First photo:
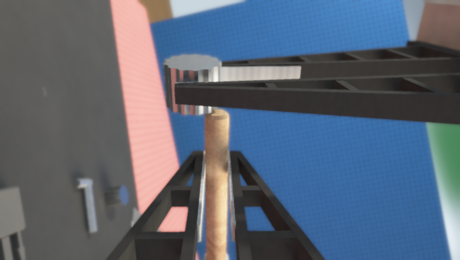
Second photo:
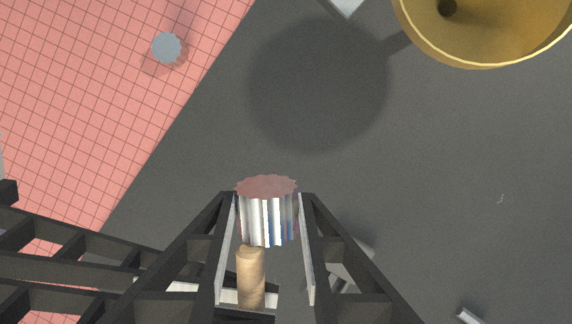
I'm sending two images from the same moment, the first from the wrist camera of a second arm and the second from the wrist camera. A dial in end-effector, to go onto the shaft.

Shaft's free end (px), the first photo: (216, 112)
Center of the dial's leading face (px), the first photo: (193, 103)
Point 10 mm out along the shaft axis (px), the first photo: (217, 80)
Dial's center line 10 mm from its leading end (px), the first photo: (192, 72)
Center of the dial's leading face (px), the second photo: (268, 230)
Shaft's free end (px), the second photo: (250, 248)
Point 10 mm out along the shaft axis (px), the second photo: (249, 213)
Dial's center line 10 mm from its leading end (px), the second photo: (266, 197)
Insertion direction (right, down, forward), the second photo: [-0.01, 0.94, 0.34]
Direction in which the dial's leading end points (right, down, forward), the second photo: [0.04, 0.94, 0.34]
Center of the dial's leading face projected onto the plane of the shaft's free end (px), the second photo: (268, 234)
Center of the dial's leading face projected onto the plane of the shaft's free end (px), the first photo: (193, 107)
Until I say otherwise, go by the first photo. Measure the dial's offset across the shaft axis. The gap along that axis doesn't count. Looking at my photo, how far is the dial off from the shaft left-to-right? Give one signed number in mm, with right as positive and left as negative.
-7.0 mm
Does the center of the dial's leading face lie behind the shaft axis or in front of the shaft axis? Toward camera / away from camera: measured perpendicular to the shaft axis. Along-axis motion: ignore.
Behind
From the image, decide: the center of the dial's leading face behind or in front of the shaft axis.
Behind
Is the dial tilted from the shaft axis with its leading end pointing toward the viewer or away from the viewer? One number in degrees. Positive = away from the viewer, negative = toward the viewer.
3
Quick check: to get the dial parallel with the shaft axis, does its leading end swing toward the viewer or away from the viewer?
Toward
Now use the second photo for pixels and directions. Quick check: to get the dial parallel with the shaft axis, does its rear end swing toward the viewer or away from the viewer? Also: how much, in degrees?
0 deg
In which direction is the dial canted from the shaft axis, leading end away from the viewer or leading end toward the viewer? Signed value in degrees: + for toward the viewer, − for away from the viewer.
0
